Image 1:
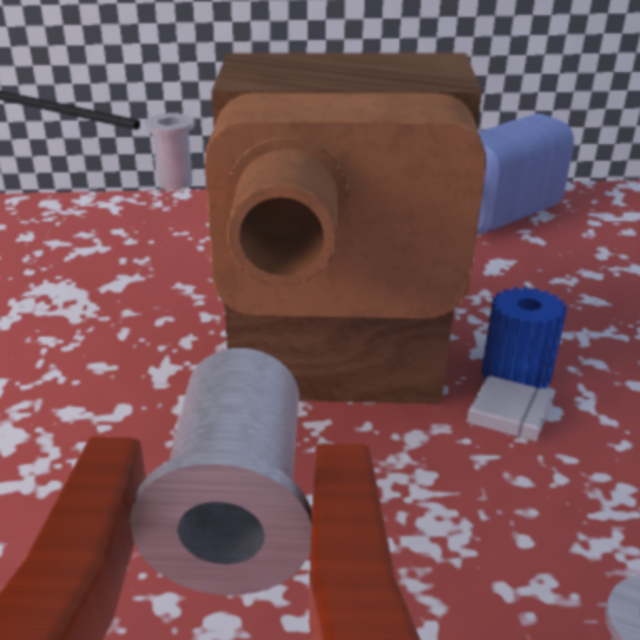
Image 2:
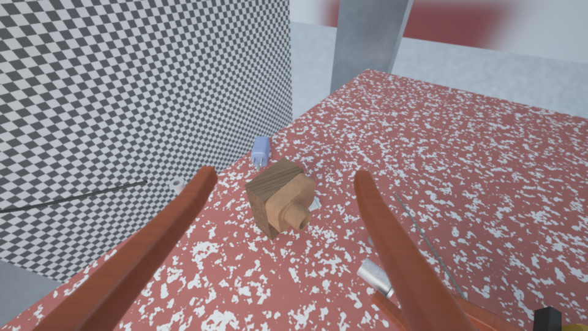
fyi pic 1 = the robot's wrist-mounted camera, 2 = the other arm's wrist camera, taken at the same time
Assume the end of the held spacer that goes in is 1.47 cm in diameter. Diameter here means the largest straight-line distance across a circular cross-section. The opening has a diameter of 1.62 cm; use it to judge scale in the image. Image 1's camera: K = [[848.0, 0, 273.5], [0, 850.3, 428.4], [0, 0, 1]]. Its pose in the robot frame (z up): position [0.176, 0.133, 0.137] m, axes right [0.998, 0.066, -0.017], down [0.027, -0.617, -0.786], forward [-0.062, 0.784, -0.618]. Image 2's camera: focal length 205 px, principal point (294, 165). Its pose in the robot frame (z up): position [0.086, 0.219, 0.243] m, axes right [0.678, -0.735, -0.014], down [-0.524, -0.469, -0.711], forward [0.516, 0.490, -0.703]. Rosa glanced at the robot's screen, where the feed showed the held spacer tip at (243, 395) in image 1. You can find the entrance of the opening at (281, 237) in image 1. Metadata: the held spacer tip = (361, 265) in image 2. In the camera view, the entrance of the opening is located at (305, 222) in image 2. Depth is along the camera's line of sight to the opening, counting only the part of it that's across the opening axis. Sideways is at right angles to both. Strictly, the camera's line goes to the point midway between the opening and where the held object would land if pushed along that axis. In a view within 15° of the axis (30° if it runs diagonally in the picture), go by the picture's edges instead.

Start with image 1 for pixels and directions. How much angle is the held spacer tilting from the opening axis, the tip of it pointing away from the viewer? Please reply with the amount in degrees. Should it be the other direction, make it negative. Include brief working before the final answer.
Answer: If it were straight, the held spacer would be seen about 36° from end-on
It's seen about 36° from end-on
Its back end leans 36 - 36 = 0°
So: 0
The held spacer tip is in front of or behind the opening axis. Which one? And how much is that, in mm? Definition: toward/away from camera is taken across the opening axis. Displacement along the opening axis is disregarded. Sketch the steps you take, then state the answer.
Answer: Image 1: tip at (243, 395), opening at (281, 237)
Image 2: tip at (361, 265), opening at (305, 222)
Let g be the gap along the axis, d the offset away from image 1's camera, and s the offset to the right in image 1
s ≈ -2.3 mm
In image 1 it looks 20.7 mm out along the axis: 0.43 g + 0.9 d + 0.01 s = 20.7
In image 2 it looks 55.1 mm out along the axis: 0.95 g + 0.26 d + 0.17 s = 55.1
Solving: g = 59.9 mm, d = -5.6 mm
So: In front, 5.6 mm
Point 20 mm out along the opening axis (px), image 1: (274, 288)
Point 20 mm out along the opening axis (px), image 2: (321, 235)
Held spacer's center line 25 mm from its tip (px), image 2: (392, 289)
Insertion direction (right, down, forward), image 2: [-0.74, -0.47, 0.49]
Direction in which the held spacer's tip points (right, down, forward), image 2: [-0.74, -0.47, 0.49]
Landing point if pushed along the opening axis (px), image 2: (304, 219)
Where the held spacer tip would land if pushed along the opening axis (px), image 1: (273, 206)
